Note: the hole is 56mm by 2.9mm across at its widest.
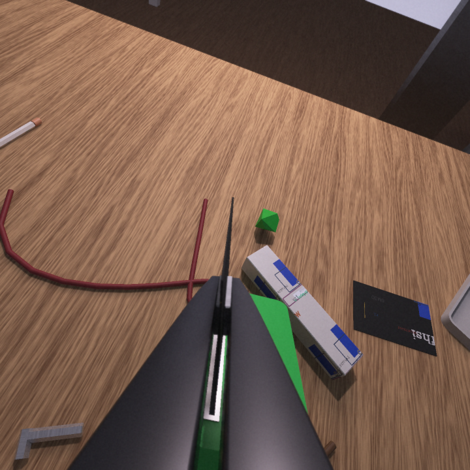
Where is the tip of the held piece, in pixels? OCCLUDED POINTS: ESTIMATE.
(221, 345)
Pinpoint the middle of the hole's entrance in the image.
(216, 367)
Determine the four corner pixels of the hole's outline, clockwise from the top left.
(218, 330), (222, 331), (214, 415), (208, 414)
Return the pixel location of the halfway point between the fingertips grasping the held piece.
(224, 289)
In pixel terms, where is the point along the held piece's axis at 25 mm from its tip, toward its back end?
(222, 319)
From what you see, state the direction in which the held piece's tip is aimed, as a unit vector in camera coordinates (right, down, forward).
[-0.06, 0.77, 0.63]
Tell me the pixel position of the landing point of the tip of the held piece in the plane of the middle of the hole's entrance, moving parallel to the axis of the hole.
(218, 353)
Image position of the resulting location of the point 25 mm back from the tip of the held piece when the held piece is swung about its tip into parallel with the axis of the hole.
(232, 313)
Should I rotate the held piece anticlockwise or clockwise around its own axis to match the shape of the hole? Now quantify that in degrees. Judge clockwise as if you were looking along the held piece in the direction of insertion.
0°
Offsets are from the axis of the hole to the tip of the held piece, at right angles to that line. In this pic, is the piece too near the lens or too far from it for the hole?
Too far
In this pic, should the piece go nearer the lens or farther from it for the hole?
Nearer
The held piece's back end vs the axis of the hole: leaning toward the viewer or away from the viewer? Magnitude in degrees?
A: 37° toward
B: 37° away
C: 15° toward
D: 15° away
C
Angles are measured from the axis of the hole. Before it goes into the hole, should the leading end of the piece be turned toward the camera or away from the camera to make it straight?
toward
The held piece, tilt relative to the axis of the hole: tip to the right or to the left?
Right
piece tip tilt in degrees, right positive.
8
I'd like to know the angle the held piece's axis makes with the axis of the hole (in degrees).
17°
